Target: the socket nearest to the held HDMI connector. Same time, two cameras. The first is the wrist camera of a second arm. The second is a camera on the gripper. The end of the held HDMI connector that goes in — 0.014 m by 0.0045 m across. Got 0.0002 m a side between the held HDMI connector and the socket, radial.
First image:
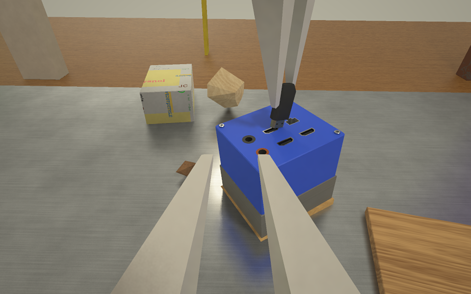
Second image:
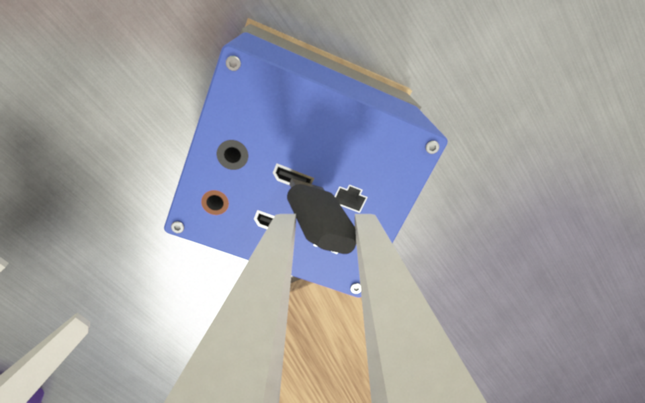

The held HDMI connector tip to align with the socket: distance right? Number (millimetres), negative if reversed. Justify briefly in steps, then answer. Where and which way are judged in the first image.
Tip at [277, 126], socket at [271, 130]
Gap along the axis ≈ 2.0 mm
Pushed straight in, it lands at [277, 128]
Its miss has a component of 5.8 px right
Scale that way ≈ 1.07 px/mm
Offset = 5.8 / 1.07 = 5.4 mm
Final answer: -5.4

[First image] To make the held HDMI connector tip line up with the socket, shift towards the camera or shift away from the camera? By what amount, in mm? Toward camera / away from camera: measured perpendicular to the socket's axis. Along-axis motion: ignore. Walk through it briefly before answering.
The first image: tip at [277, 126], socket at [271, 130]
The second image: tip at [305, 187], socket at [292, 177]
Let g be the gap along the axis, d the offset away from the first image's camera, and s the offset to the right in the first image
s ≈ 5.4 mm
In the first image it looks 3.1 mm out along the axis: 0.81 g + 0.58 d - 0.01 s = 3.1
In the second image it looks 5.2 mm across the axis (right is positive): 0.82 d + 0.57 s = 5.2
Solving: g = 2.0 mm, d = 2.6 mm
Final answer: 2.6 mm towards

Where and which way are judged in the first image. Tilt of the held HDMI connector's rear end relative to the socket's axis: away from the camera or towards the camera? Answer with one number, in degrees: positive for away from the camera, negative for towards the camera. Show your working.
If it were straight, the held HDMI connector would be seen about 55° from end-on
It's seen about 66° from end-on
Its rear end leans 66 - 55 = 11° away from the camera, so its tip points towards the camera
Final answer: 11

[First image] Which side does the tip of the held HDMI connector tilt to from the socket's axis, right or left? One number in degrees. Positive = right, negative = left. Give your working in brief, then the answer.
Tip at [277, 126]
30 mm back along its center line: [284, 96]
If it were straight, that would be at [278, 98]
The difference has a component of 6.7 px right
At about 1.15 px/mm, that's 6.7 / 1.15 = 5.8 mm
Its rear end leans asin(5.8 / 30) = 11° that way, so its tip points left
Final answer: -11
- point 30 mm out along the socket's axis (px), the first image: [271, 102]
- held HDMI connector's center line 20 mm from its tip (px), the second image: [319, 211]
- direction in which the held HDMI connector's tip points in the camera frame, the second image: [-0.29, -0.46, 0.84]
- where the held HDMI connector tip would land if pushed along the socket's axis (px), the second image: [305, 185]

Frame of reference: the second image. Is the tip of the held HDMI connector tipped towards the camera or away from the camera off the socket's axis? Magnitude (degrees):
4 degrees towards
